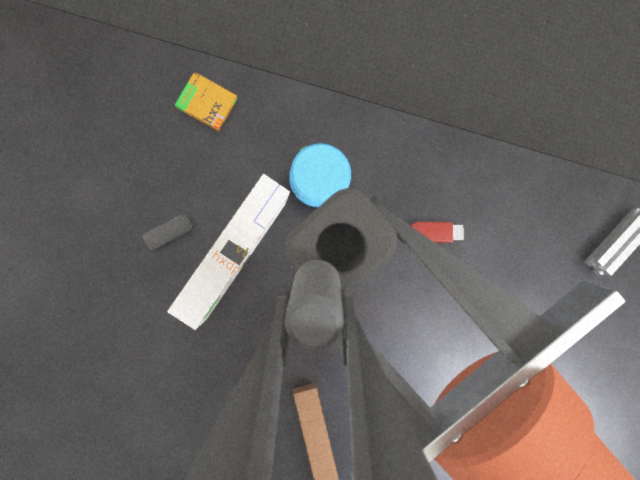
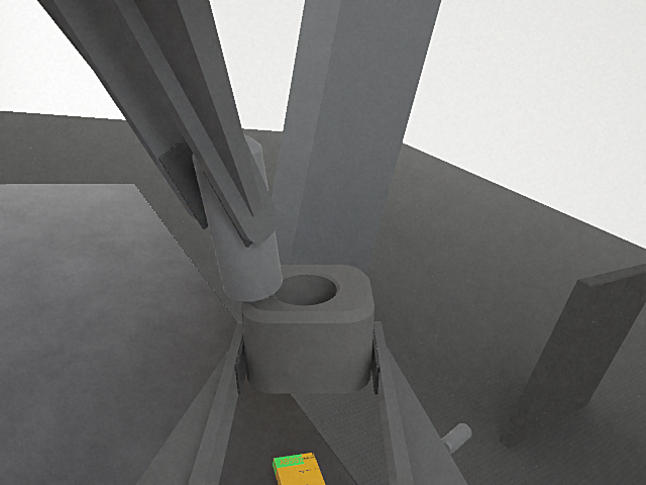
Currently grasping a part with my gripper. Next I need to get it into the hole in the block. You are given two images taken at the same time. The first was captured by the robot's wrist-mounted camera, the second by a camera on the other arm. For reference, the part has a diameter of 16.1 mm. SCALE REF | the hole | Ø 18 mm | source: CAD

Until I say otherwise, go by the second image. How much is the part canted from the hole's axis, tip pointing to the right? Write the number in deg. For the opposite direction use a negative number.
5

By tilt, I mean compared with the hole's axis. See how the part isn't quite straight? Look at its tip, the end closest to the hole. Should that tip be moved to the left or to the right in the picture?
Left

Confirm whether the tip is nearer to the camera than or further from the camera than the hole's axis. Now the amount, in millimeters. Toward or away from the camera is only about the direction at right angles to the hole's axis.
1 mm nearer

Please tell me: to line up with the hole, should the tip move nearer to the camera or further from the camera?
further

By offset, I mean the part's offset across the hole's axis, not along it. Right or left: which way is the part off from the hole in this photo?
It's off to the left.

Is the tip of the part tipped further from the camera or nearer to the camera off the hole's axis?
further
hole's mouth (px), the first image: [340, 247]
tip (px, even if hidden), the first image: [317, 280]
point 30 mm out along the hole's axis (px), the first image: [343, 257]
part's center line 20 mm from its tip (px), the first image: [315, 298]
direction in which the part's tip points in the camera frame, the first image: [0.01, -0.22, 0.98]
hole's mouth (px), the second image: [305, 287]
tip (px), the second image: [254, 289]
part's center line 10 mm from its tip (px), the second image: [248, 259]
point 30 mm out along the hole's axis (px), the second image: [303, 184]
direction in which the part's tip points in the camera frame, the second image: [0.08, 0.86, 0.51]
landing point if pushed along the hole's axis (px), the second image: [254, 292]
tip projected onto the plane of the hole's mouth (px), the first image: [317, 279]
